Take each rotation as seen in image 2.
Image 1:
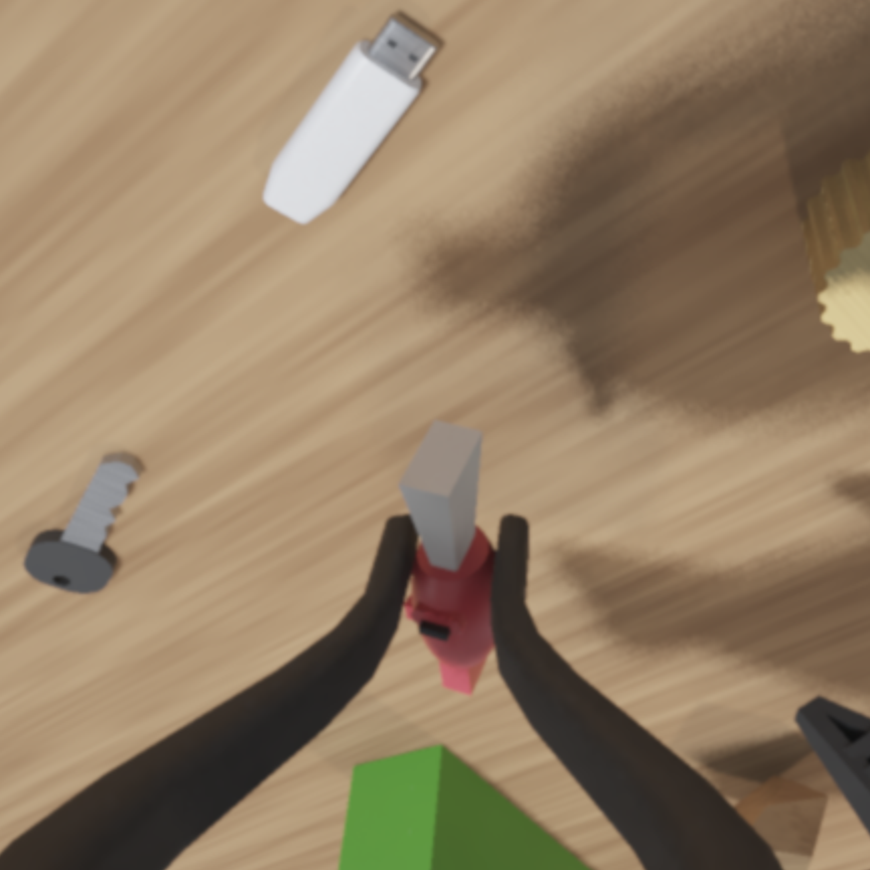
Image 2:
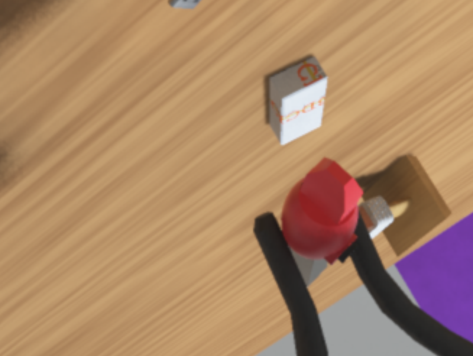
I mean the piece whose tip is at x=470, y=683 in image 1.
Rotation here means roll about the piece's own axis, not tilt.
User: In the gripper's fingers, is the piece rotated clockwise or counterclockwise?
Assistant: counterclockwise
